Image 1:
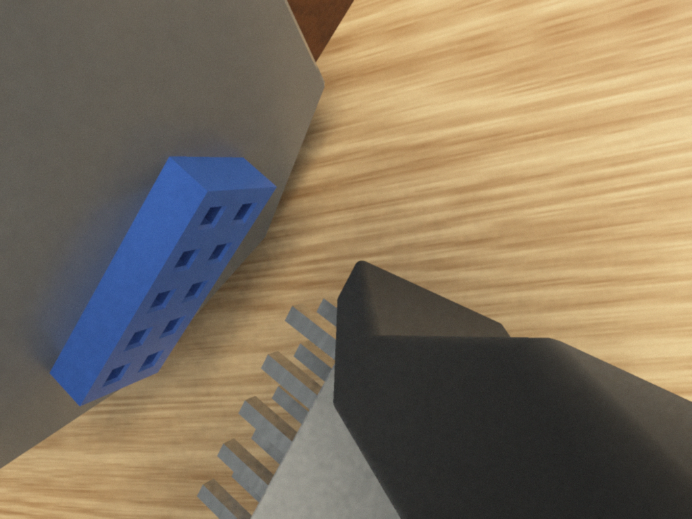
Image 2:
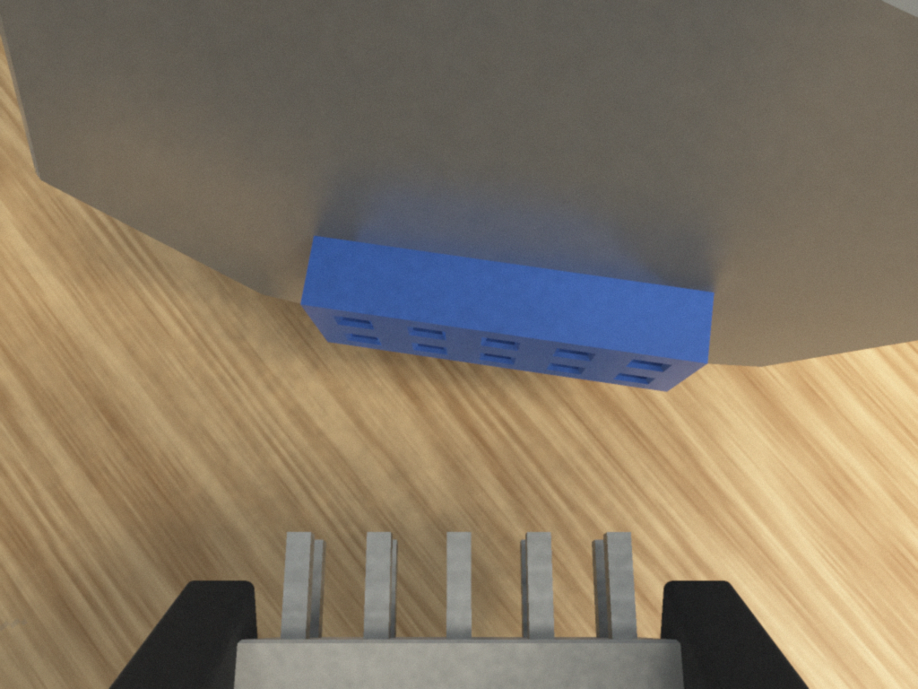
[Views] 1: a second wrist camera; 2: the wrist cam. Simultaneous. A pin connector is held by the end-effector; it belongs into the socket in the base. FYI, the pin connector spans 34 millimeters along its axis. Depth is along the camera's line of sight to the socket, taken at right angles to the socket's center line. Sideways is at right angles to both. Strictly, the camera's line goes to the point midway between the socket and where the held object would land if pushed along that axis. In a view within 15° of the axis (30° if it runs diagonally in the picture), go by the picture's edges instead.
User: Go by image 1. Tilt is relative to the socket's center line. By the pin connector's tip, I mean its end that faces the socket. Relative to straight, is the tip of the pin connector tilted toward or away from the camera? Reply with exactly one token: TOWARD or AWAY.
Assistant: AWAY
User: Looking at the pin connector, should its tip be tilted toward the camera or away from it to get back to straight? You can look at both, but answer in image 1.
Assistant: toward
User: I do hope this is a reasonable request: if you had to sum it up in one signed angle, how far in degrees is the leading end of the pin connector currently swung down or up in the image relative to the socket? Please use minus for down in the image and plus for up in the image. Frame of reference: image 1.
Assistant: -4°
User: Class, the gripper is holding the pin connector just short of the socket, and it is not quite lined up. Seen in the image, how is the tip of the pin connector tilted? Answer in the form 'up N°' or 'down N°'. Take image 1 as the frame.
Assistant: down 4°
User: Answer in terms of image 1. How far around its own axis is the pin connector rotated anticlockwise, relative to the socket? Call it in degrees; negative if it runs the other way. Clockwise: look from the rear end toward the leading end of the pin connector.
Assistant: 0
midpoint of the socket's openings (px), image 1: (178, 296)
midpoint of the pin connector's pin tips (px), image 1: (263, 397)
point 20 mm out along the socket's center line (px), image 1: (269, 384)
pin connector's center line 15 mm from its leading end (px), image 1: (340, 463)
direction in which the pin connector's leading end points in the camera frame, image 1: [-0.76, -0.53, 0.38]
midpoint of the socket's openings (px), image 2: (498, 351)
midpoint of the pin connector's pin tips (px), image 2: (459, 537)
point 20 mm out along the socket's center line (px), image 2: (472, 532)
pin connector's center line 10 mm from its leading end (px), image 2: (459, 637)
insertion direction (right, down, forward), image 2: [0.15, -0.97, 0.21]
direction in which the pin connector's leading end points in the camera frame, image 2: [0.00, -0.95, 0.31]
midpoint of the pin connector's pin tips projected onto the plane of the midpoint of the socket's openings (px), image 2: (486, 347)
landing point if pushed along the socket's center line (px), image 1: (169, 304)
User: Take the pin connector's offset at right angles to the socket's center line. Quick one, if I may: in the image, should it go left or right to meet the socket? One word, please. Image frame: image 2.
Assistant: right
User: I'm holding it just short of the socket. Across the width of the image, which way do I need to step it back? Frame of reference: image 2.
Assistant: To the right.
